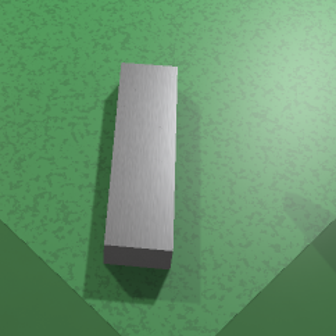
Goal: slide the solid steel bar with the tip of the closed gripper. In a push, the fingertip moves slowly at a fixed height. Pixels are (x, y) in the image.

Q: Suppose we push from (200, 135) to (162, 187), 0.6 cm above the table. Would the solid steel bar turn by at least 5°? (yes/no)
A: yes
